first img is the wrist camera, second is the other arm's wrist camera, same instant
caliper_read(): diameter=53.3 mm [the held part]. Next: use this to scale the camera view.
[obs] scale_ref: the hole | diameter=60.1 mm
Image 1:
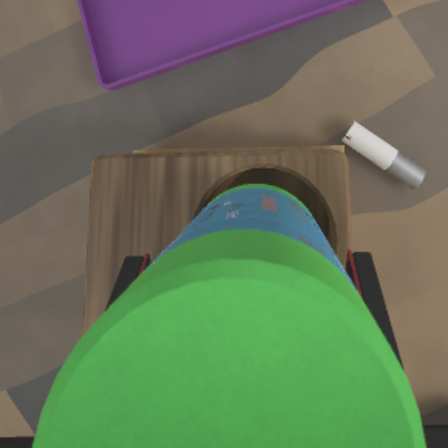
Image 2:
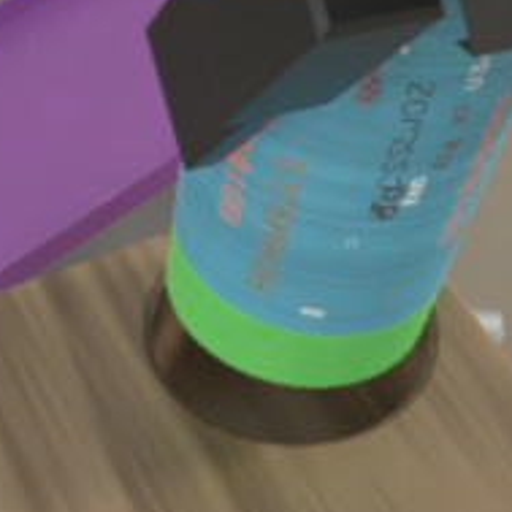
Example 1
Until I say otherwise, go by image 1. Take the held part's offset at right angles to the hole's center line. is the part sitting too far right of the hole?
no

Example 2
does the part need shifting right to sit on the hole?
yes

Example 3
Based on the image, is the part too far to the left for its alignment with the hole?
Yes

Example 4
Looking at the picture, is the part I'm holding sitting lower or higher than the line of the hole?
lower

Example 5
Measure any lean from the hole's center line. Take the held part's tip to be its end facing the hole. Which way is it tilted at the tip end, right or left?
left

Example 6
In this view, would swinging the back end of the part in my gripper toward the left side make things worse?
No
